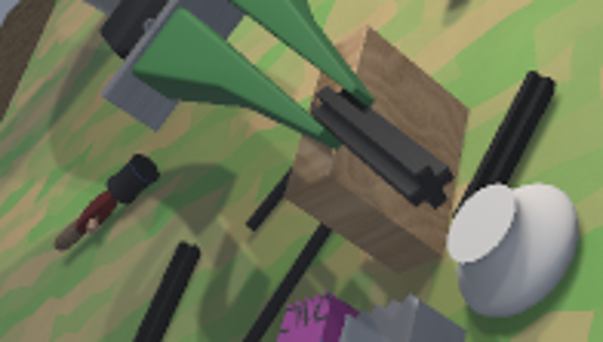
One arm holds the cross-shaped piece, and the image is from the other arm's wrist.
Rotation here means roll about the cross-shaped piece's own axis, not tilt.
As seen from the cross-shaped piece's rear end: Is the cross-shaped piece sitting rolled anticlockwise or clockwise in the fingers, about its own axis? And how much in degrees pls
20° anticlockwise

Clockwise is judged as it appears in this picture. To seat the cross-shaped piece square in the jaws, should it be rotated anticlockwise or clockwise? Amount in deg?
20° anticlockwise

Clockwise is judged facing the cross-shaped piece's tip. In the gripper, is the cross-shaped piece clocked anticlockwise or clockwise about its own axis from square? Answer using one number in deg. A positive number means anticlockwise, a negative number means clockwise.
-20
